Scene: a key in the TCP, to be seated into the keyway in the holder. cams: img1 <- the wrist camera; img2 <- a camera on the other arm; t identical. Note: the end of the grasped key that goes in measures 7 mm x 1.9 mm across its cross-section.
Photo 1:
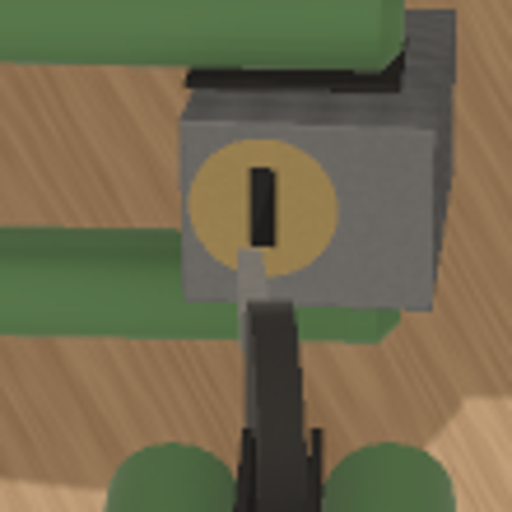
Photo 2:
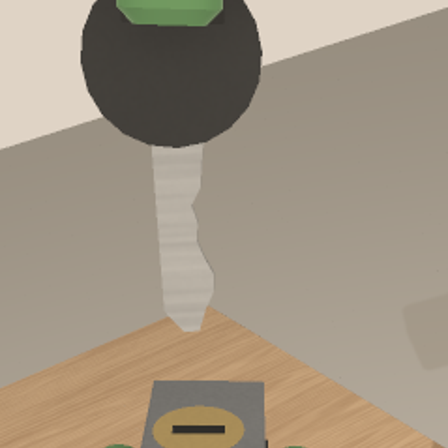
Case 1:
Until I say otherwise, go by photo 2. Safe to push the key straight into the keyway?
No. Tilt the key's tail end 4° right and 11° closer to the camera, pivoting on its tip. Shift the key 1 mm right and 1 mm closer to the camera. Then push it straight in.
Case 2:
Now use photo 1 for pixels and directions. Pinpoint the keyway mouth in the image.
x=263, y=208
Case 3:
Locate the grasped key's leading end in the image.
x=248, y=275
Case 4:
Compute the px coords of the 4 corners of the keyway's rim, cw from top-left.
x=249, y=167, x=276, y=168, x=277, y=247, x=250, y=246
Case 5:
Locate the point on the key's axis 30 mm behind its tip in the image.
x=269, y=436
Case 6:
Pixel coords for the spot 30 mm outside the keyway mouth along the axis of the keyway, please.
x=207, y=371
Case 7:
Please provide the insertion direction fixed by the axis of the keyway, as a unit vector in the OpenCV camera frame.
[0.06, -0.33, 0.94]
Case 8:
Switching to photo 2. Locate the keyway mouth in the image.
x=198, y=429
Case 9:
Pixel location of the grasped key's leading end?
x=192, y=329
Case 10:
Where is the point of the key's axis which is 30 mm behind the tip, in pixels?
x=176, y=106
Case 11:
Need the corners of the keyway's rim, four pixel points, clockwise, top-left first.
x=172, y=425, x=225, y=425, x=224, y=434, x=171, y=433
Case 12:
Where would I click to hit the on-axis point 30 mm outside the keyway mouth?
x=197, y=230
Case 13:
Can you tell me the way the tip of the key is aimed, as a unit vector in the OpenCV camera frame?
[0.05, 0.98, 0.20]
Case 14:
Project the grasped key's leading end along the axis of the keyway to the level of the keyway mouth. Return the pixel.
x=192, y=426
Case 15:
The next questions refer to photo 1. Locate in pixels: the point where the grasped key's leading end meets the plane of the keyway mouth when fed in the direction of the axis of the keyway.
x=273, y=199
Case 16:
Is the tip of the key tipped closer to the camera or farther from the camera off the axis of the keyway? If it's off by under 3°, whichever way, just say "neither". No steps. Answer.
farther
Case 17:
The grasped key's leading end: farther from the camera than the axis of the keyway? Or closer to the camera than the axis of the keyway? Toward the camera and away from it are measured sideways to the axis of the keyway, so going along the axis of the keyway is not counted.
closer
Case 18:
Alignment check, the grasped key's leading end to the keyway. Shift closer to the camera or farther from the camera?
farther
